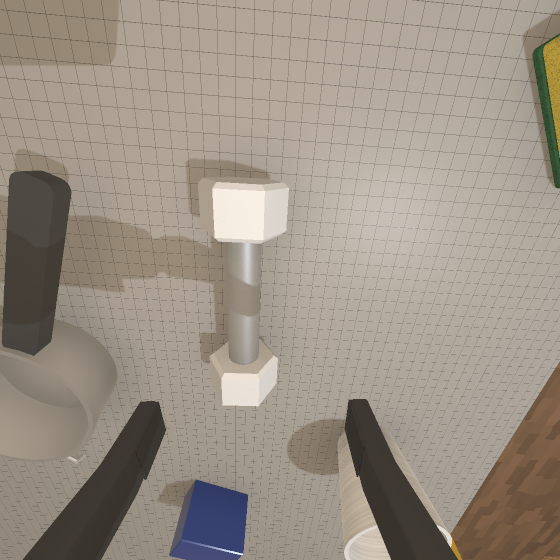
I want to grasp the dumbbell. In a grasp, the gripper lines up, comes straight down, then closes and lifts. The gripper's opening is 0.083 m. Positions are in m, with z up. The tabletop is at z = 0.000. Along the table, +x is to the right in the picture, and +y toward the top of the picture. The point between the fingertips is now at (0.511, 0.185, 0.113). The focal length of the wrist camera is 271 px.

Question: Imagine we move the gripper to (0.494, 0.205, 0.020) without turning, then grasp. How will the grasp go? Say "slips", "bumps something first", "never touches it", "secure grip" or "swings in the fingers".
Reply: secure grip

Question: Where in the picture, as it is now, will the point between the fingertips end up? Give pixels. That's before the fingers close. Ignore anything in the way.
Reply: (239, 285)
